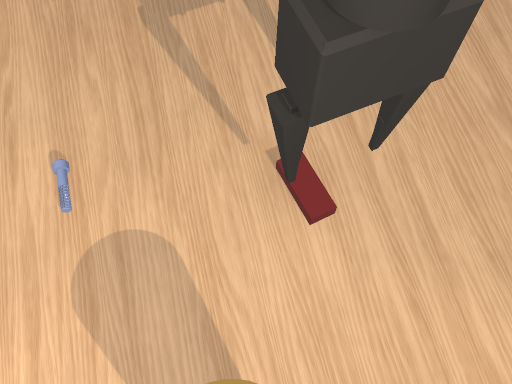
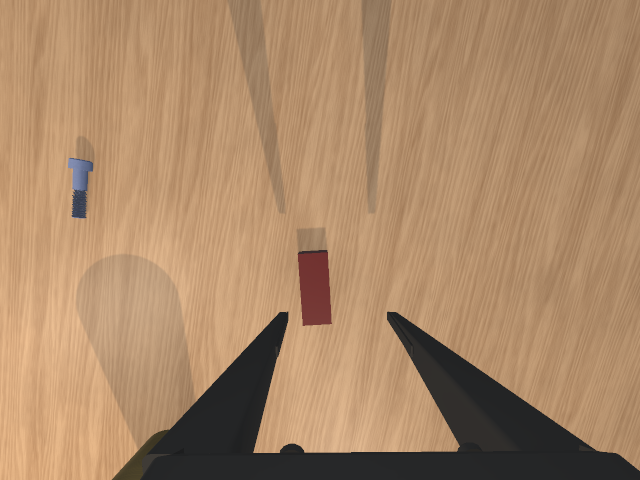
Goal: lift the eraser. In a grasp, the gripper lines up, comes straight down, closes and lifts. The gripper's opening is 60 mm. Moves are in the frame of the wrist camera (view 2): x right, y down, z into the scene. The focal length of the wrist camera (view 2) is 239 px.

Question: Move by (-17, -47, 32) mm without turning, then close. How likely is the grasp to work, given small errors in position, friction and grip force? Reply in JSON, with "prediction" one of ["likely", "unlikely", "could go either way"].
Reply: {"prediction": "unlikely"}

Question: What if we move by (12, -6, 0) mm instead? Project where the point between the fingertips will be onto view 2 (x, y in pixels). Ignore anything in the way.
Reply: (357, 306)

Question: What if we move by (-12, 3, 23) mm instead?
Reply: (317, 308)
